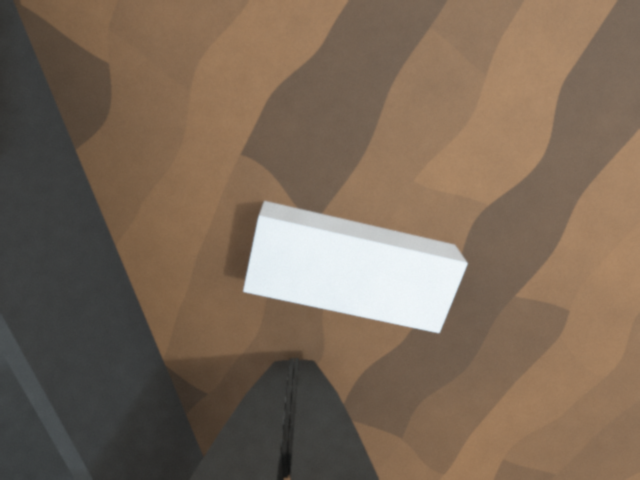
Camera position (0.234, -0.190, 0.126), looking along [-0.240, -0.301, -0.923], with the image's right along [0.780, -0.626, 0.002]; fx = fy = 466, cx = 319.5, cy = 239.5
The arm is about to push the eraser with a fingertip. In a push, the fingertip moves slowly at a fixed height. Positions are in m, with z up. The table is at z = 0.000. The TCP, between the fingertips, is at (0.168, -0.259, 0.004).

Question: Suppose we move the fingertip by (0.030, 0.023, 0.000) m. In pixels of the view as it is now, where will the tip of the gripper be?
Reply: (322, 265)

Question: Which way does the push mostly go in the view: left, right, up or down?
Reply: up

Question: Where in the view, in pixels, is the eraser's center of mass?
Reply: (352, 267)

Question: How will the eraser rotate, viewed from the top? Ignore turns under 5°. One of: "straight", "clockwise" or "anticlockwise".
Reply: clockwise
